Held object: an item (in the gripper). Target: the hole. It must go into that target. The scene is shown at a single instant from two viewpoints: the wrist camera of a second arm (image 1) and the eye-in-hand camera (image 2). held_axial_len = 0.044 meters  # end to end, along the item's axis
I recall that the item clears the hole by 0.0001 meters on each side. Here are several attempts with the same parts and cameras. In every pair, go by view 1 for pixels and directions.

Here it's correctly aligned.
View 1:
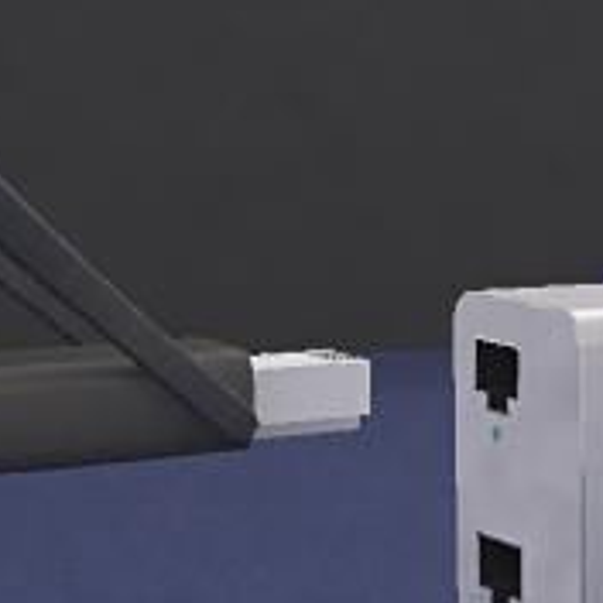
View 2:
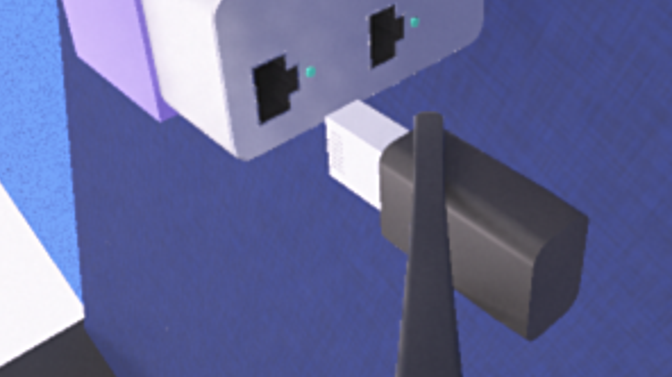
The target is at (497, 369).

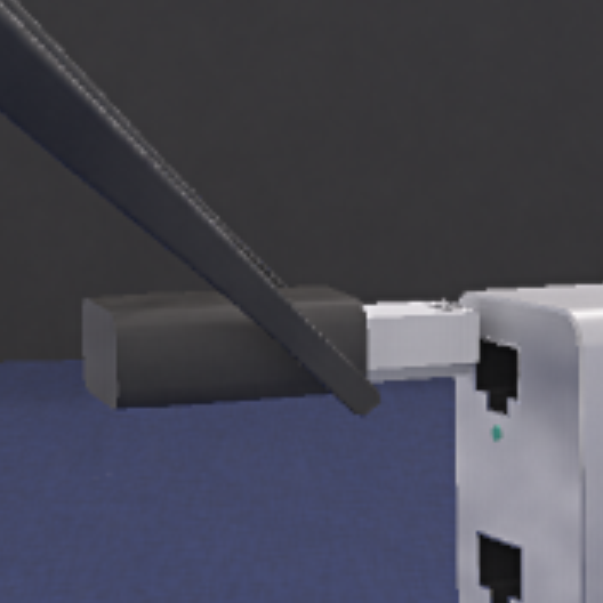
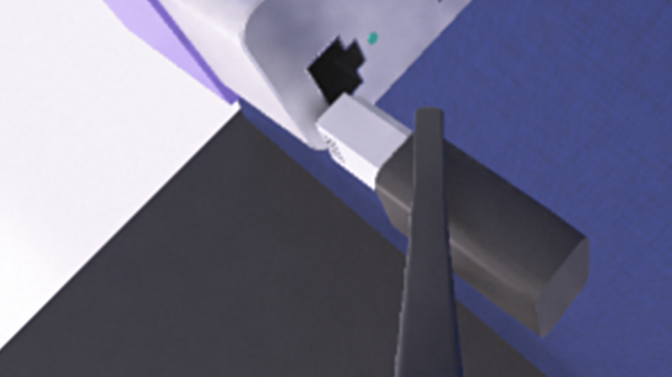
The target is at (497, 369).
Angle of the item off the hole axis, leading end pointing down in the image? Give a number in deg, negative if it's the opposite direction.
1
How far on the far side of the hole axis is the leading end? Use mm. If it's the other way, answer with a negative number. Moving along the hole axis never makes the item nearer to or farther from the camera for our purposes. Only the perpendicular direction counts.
8
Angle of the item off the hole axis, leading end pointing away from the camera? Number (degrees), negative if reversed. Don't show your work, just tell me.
-6
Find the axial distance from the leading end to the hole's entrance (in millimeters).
1 mm

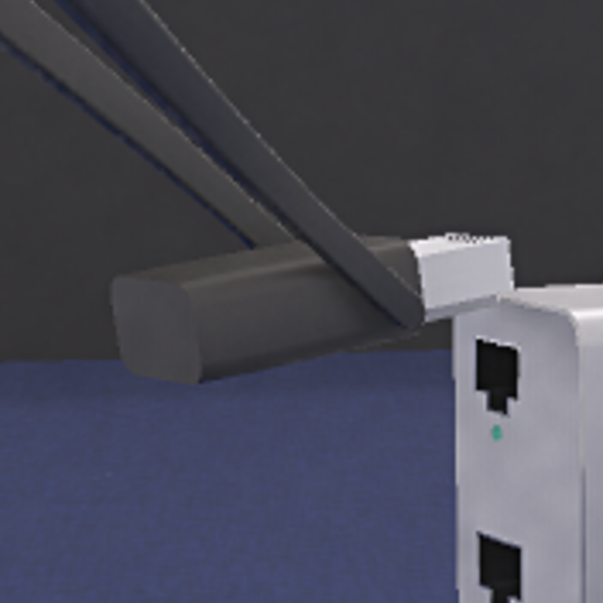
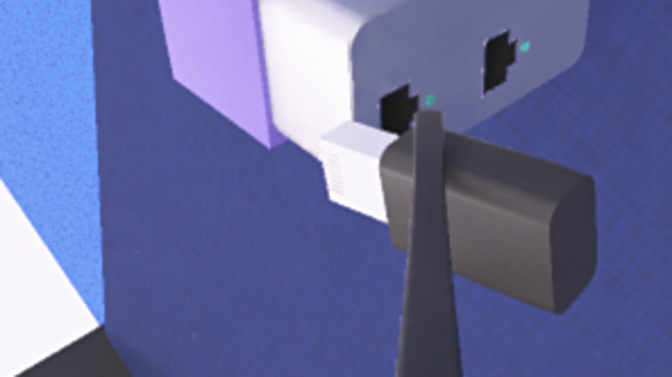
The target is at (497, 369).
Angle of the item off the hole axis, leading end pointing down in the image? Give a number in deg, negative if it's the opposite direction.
-8
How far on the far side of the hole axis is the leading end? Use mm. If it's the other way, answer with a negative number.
-1
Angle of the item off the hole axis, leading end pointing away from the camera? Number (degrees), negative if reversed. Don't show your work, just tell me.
8
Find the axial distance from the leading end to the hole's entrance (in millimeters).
1 mm

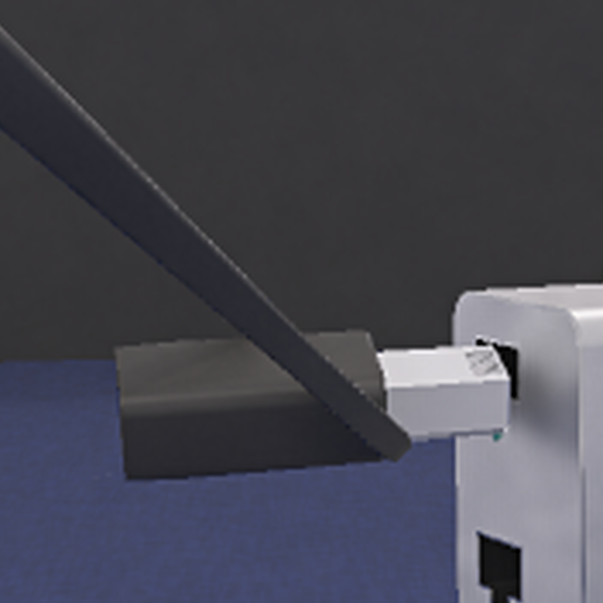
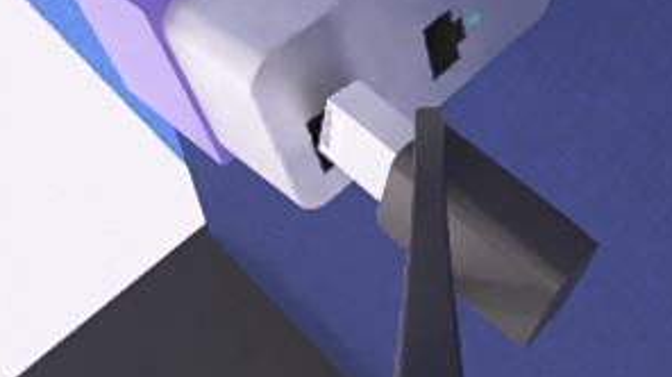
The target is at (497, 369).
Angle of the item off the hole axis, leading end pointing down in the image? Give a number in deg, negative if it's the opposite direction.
1
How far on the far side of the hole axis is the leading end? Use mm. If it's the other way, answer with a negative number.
-5
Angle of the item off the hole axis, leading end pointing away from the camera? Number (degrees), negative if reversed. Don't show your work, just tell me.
-17
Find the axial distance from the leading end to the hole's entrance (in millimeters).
2 mm

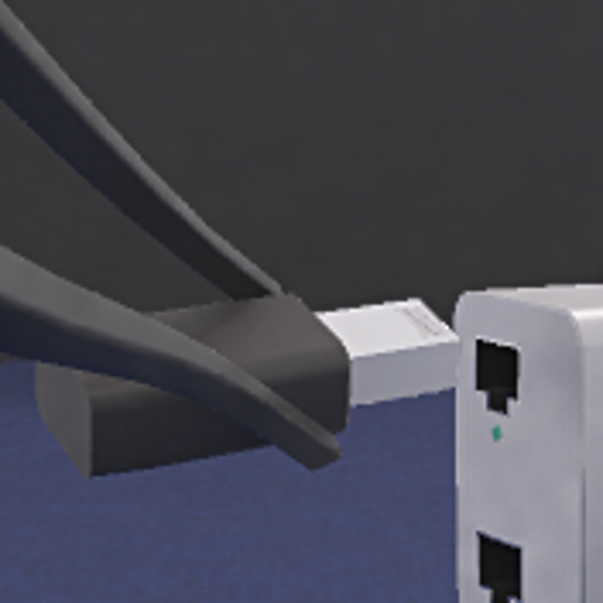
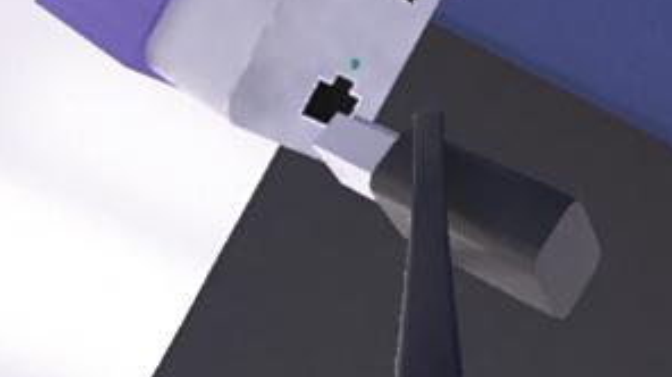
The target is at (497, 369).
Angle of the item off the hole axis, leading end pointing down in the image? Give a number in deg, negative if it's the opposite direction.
-5
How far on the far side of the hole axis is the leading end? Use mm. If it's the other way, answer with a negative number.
-5
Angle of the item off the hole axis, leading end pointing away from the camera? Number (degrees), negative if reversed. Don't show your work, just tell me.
-1
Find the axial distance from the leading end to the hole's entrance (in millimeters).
10 mm

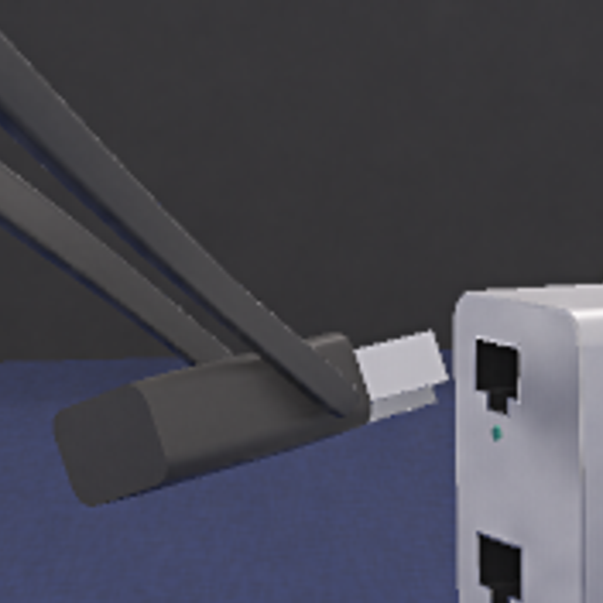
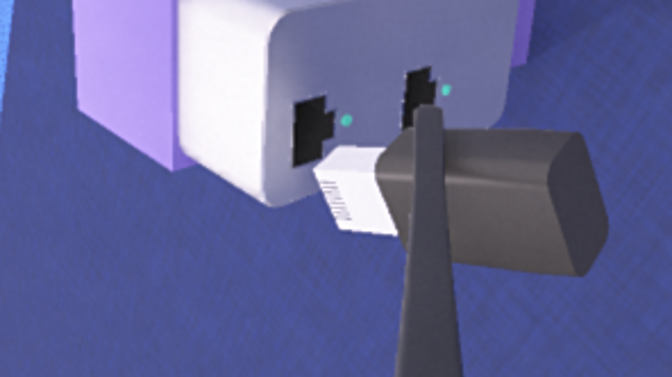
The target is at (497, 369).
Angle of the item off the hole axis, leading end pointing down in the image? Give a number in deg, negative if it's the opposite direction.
-8
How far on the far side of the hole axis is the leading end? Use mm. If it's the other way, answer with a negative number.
7
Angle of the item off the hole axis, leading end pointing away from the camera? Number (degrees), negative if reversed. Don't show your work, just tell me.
17
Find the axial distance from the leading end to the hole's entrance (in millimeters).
8 mm
